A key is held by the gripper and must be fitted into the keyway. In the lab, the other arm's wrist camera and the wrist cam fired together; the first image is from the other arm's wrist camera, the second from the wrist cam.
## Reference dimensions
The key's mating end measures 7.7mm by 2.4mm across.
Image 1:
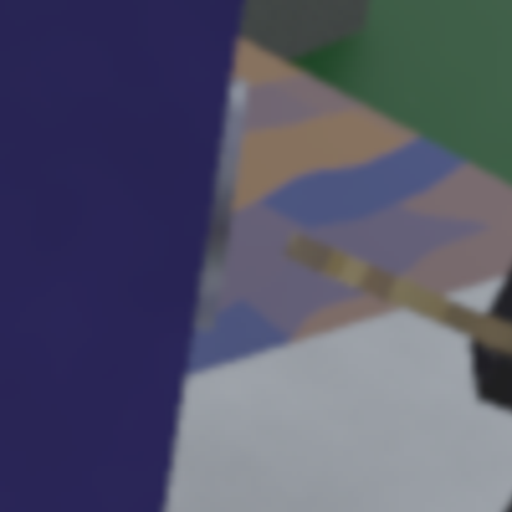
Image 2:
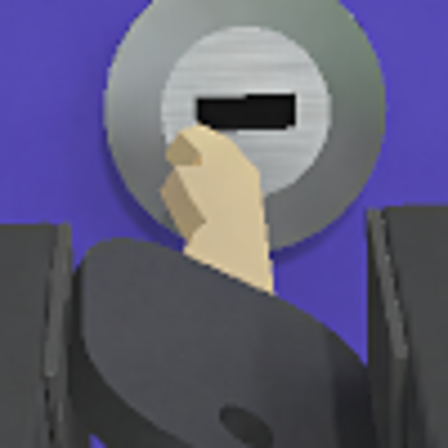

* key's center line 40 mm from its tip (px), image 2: (232, 433)
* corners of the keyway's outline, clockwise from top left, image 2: (194, 97), (295, 92), (296, 128), (196, 132)
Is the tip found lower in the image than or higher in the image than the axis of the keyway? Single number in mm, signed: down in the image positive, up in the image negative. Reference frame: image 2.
1.5
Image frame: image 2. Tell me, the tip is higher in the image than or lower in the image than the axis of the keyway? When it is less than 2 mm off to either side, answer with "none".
none
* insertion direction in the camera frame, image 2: [-0.02, -0.34, 0.94]
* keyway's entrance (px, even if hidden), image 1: (229, 204)
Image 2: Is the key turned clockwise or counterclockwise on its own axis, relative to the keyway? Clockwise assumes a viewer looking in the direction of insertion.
clockwise
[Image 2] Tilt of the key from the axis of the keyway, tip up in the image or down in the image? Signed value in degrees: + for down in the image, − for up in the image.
-19
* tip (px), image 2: (205, 142)
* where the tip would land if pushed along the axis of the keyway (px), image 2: (206, 131)
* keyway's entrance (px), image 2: (245, 112)
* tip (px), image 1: (290, 244)
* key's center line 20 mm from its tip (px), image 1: (481, 327)
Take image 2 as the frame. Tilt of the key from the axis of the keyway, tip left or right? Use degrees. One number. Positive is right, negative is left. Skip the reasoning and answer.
-3
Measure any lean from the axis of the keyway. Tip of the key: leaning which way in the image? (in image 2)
Left
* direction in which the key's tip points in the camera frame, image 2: [-0.06, -0.63, 0.78]
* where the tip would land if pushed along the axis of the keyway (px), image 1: (225, 236)
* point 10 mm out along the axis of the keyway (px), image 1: (336, 218)
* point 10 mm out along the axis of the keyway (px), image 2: (247, 130)
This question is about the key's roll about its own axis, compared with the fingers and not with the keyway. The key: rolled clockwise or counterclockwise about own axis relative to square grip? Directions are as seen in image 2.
clockwise
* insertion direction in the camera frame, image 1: [-0.99, -0.14, -0.04]
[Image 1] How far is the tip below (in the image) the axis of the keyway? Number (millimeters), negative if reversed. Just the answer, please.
2.9
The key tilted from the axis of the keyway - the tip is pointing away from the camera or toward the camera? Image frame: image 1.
toward
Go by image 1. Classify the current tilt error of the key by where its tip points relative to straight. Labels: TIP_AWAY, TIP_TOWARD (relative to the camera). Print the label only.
TIP_TOWARD
